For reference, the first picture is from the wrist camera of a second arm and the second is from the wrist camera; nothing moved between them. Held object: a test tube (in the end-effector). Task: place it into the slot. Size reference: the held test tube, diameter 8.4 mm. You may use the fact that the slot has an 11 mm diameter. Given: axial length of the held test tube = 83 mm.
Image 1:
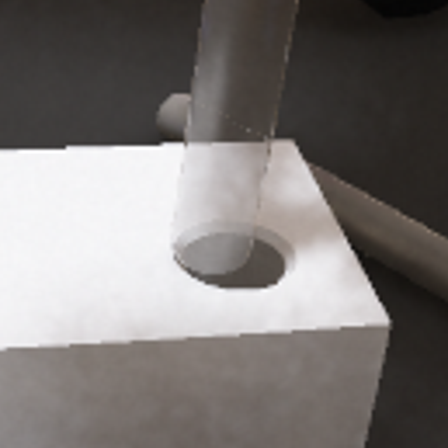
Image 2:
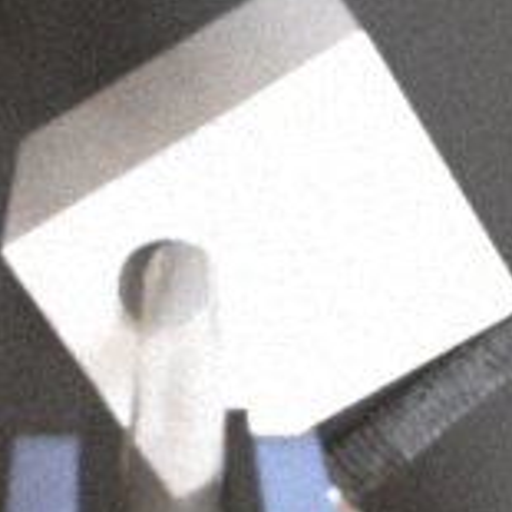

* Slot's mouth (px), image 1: (235, 254)
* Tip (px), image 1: (209, 251)
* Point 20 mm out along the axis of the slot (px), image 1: (254, 82)
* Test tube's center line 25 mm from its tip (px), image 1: (244, 40)
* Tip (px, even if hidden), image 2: (184, 274)
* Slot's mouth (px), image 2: (164, 287)
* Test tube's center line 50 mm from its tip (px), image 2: (172, 484)
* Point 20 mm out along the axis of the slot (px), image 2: (171, 367)
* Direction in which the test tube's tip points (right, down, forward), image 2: [0.06, -0.24, 0.97]
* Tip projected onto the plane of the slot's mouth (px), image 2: (184, 271)
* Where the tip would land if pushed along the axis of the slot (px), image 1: (209, 258)

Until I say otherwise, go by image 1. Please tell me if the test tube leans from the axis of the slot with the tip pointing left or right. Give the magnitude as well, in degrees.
Left, 3°

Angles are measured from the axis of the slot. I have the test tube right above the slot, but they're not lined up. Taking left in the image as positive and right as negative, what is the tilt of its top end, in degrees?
-3°

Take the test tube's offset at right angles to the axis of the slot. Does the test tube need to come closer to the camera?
No.

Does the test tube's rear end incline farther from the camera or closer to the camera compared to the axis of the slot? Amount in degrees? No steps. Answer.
Closer, 4°

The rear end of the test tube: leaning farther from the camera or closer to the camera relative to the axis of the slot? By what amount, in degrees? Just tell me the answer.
Closer, 4°

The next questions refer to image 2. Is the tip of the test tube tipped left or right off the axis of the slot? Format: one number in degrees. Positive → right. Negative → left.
4

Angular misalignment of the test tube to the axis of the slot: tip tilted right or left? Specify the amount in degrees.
Right, 4°
